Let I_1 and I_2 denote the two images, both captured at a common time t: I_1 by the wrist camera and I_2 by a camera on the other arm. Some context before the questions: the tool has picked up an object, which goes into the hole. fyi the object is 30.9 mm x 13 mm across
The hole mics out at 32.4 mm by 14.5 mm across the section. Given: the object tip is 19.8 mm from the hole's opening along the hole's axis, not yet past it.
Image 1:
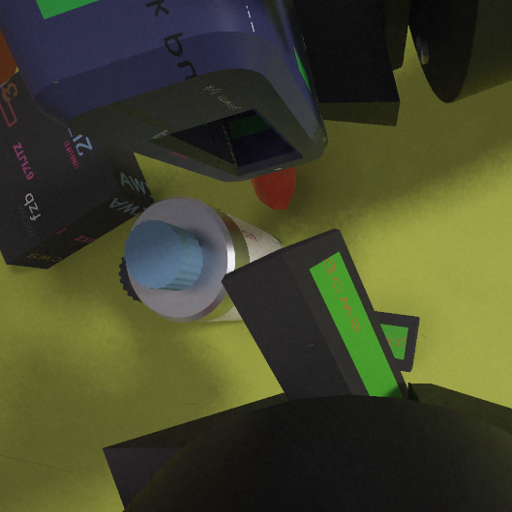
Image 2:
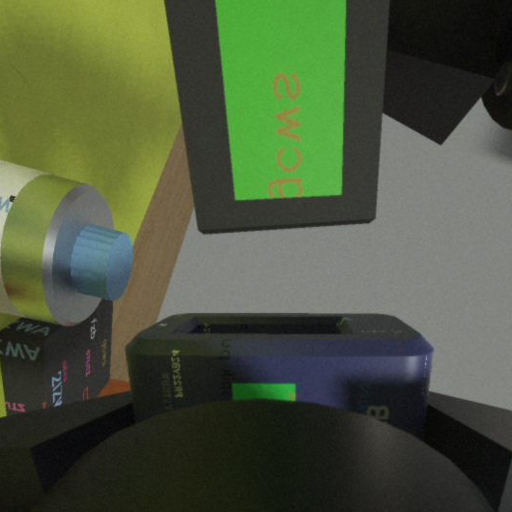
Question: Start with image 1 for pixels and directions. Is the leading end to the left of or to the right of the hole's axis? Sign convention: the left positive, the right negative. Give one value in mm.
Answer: -3
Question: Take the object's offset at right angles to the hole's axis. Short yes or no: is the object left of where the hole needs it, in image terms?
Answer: No
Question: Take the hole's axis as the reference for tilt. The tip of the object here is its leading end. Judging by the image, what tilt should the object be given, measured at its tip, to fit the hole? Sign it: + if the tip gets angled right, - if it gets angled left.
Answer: 10°
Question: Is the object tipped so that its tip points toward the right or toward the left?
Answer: Its tip points toward the left.
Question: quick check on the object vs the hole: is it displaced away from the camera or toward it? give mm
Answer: toward the camera, 5 mm
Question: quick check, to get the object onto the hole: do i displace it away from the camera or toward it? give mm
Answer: away from the camera, 5 mm
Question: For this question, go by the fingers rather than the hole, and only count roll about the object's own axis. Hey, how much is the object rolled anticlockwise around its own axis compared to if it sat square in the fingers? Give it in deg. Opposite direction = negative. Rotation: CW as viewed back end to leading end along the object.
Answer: +12
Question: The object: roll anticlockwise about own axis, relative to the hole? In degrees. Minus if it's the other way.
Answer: +13
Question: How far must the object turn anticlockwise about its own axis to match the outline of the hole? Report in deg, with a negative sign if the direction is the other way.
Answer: -13
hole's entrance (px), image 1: (244, 151)
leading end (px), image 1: (287, 247)
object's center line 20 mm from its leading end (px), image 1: (330, 334)
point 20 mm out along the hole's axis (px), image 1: (276, 252)
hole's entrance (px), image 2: (265, 324)
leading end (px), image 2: (283, 225)
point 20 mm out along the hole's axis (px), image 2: (262, 225)
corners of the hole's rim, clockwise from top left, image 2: (179, 331), (199, 317), (336, 317), (345, 332)
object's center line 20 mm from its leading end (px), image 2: (277, 95)
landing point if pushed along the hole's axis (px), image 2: (284, 328)
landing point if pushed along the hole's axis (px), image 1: (255, 140)
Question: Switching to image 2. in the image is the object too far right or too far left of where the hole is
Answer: too far right
